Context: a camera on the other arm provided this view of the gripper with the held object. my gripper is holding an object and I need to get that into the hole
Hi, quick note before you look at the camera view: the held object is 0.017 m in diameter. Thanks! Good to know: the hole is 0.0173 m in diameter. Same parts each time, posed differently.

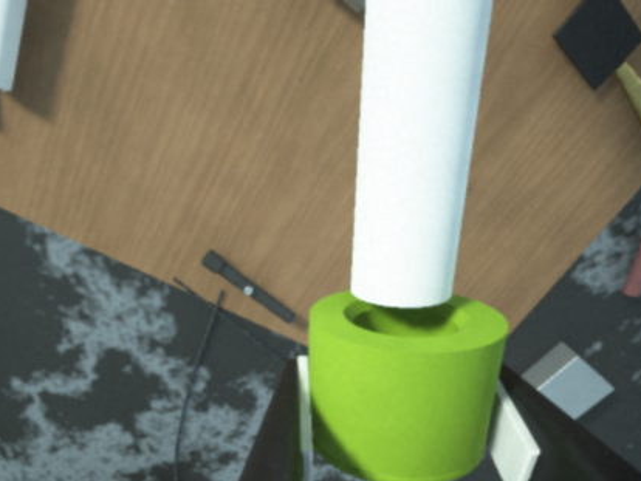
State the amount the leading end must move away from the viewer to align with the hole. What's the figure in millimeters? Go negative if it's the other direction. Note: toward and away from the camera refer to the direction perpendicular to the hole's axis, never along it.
-6

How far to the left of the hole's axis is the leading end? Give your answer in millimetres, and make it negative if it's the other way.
1

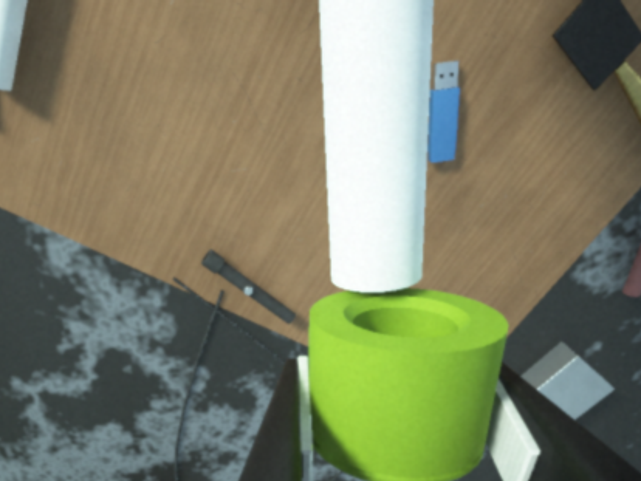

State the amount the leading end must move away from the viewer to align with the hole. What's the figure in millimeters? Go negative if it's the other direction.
-15

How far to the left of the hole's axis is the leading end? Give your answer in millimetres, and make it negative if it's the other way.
6

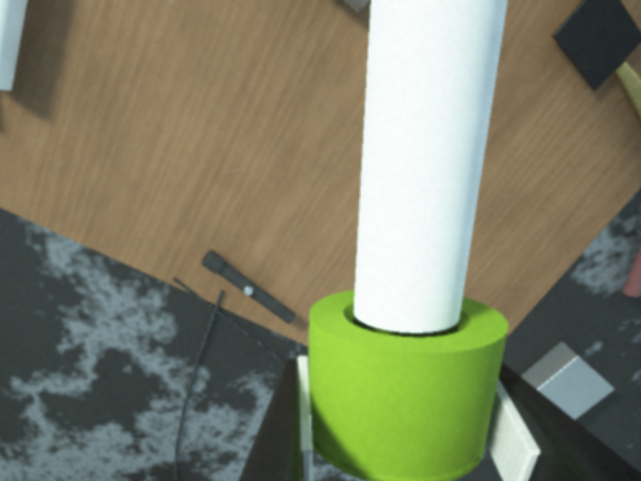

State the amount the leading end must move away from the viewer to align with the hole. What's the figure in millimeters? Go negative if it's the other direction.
0

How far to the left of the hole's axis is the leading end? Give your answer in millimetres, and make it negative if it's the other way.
0

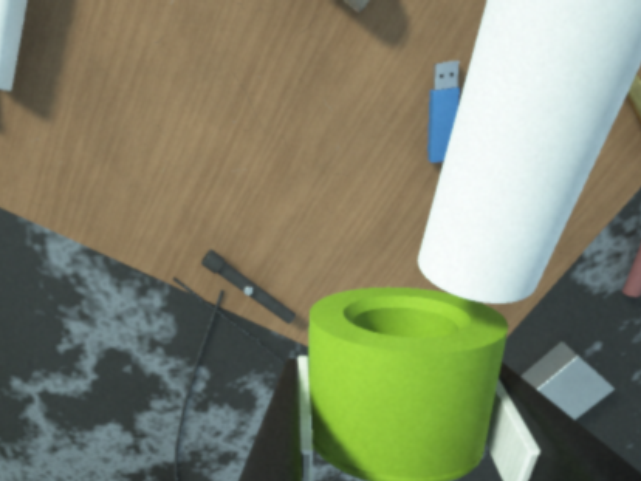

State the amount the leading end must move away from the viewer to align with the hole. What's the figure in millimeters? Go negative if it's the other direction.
4

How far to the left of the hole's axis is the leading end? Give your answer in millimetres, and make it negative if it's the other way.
-10
